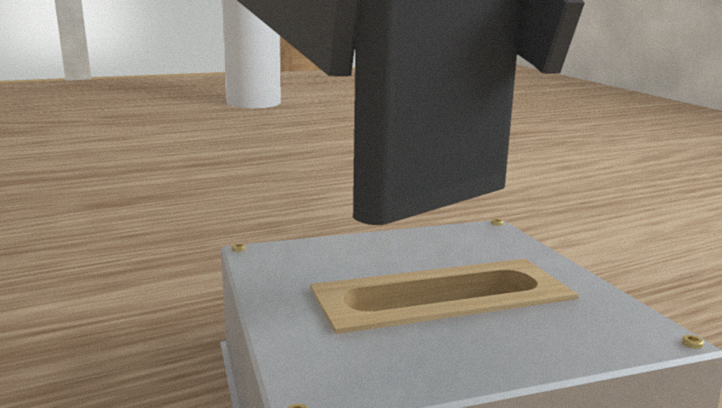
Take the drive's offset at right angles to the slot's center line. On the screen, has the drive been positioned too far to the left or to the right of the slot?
It has been positioned too far to the left.

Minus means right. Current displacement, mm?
3.1 mm

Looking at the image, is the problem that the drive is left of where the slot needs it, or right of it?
It's left of it.

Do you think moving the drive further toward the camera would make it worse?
Yes

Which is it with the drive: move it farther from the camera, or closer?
Move it farther from the camera, 9.7 mm.
